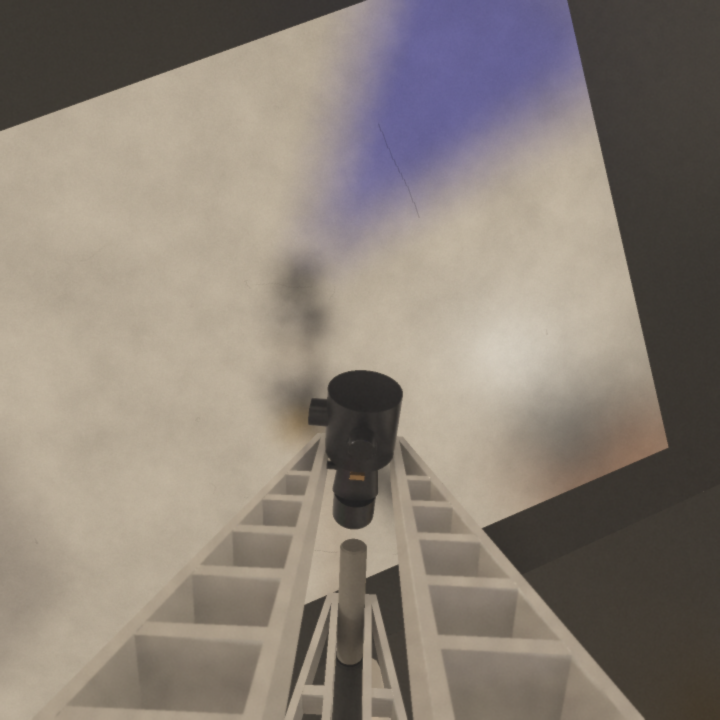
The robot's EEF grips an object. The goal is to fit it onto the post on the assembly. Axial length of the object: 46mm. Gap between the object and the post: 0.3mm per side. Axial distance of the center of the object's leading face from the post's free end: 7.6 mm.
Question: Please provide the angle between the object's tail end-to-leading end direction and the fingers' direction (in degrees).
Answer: 74 deg
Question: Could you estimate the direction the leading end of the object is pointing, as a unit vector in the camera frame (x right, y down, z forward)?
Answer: [-0.08, 0.87, 0.50]
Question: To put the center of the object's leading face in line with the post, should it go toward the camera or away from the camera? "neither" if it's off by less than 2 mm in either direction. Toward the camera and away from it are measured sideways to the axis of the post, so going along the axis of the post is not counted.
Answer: toward
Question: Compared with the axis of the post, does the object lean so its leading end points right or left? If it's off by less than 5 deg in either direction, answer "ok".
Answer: ok
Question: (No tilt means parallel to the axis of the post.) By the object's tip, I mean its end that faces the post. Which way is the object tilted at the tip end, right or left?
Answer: Left
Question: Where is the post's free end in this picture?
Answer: (353, 545)
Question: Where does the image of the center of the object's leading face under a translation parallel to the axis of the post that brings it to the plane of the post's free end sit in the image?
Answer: (352, 535)
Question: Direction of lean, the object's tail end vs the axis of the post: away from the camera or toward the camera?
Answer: toward
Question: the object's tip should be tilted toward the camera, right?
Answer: yes
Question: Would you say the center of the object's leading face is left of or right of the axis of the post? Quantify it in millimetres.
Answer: left, 0.6 mm
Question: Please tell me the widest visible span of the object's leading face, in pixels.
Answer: 41 px
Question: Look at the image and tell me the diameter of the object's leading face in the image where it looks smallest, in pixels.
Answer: 33 px
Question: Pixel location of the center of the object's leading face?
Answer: (353, 512)
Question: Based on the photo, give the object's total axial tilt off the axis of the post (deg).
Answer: 22 deg
